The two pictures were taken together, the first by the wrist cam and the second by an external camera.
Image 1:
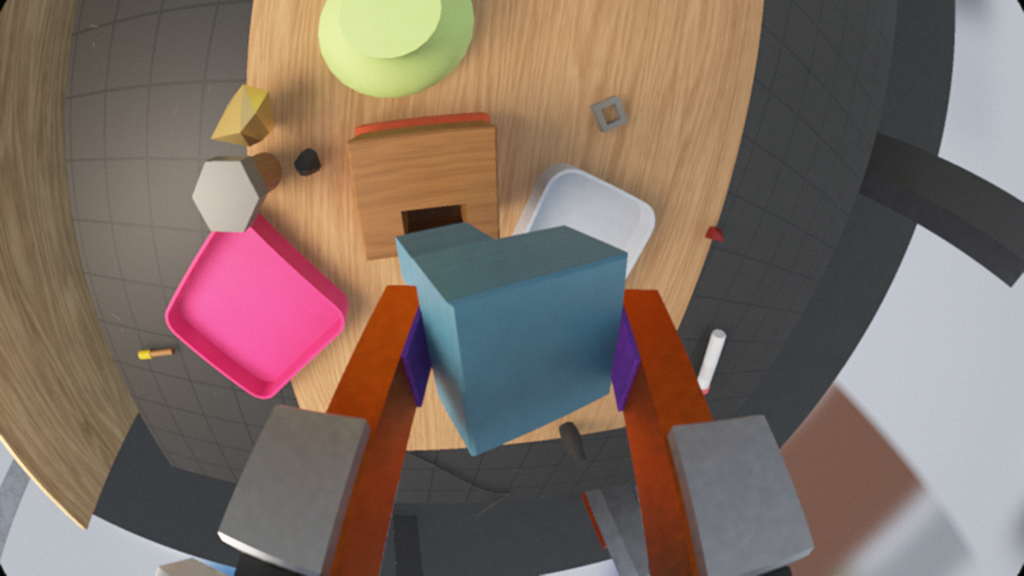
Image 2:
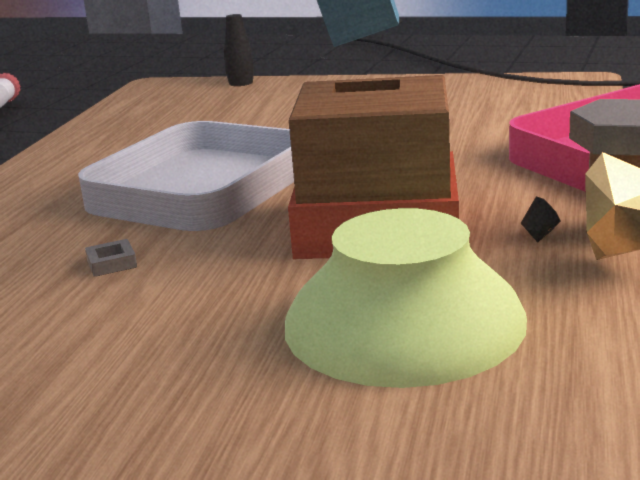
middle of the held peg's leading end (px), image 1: (434, 249)
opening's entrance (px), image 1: (435, 225)
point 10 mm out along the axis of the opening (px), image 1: (435, 231)
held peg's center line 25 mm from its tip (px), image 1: (452, 267)
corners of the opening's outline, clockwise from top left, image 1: (400, 211), (466, 203), (468, 238), (406, 246)
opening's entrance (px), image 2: (366, 86)
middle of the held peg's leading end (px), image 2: (366, 30)
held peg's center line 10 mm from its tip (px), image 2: (360, 11)
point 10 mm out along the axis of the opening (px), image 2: (365, 66)
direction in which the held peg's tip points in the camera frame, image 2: [0.35, 0.83, 0.43]
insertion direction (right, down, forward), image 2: [0.07, 0.91, 0.40]
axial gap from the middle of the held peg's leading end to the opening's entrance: 28.3 mm
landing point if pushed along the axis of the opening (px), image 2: (369, 85)
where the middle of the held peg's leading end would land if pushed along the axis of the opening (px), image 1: (432, 227)
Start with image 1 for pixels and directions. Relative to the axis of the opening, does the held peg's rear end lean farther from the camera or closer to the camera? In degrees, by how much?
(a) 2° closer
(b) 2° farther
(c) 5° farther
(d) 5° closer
d
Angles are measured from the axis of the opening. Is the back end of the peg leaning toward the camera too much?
Yes
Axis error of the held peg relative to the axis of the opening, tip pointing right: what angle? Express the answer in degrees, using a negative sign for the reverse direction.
-16
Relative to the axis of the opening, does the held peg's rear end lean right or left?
right
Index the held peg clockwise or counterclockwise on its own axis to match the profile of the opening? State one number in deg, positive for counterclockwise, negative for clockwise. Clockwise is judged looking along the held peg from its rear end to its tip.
0
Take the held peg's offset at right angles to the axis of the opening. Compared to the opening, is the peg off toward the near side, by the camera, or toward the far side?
Toward the far side, 1.4 mm.
